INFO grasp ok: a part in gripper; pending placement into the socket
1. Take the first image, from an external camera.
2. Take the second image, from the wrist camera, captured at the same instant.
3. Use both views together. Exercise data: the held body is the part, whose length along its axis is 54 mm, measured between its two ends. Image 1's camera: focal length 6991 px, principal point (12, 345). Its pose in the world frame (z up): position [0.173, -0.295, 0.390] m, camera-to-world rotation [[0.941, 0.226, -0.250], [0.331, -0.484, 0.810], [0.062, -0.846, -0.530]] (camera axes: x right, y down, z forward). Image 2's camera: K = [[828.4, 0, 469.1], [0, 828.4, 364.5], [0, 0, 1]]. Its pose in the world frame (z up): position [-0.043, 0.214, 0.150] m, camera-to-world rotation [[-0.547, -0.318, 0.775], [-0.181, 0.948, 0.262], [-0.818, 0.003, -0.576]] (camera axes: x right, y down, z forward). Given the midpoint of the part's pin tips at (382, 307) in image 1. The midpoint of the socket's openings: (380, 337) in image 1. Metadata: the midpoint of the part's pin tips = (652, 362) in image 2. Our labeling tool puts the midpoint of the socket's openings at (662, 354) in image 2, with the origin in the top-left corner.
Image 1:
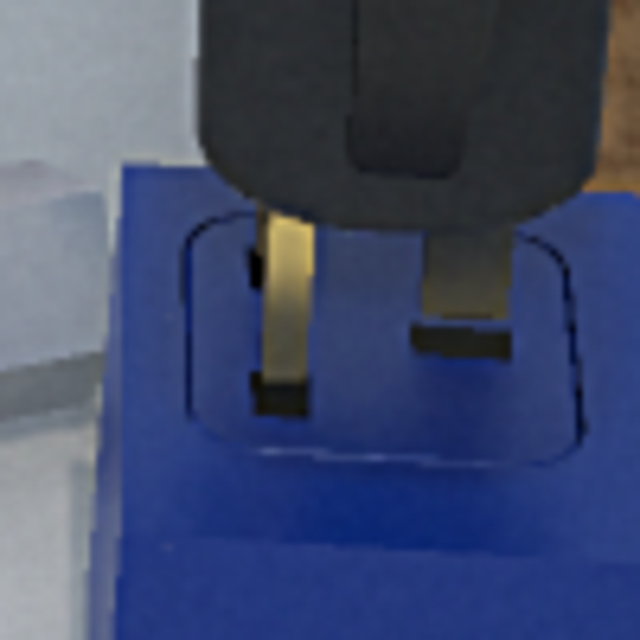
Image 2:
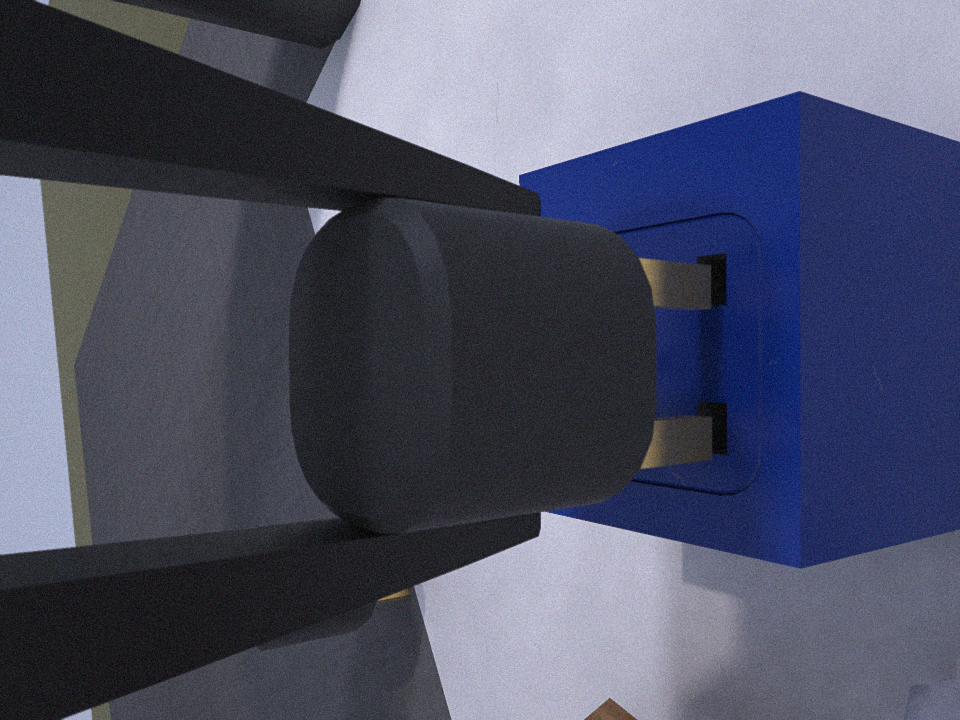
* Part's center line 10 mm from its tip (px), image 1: (389, 215)
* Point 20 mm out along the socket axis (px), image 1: (400, 152)
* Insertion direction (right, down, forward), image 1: [-0.06, 0.85, 0.53]
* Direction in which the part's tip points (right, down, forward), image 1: [-0.03, 0.85, 0.53]
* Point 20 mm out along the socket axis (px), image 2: (568, 354)
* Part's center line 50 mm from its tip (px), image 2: (375, 365)
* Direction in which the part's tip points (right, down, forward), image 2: [0.80, -0.01, 0.60]
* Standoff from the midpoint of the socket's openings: 2.5 mm
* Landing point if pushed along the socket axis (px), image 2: (663, 362)
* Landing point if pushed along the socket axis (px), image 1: (380, 330)

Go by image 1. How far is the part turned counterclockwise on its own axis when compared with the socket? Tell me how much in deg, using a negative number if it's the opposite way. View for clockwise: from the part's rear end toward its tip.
0

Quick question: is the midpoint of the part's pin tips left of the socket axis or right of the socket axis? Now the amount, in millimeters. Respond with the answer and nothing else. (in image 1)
Left, 0.1 mm

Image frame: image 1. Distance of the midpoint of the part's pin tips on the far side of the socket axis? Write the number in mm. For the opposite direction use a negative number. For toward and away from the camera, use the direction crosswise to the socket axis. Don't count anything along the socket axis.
1.3

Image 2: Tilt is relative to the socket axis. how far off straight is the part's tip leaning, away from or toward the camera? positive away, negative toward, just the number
+2°

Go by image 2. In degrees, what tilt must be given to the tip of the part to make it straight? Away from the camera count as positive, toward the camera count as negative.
-2°
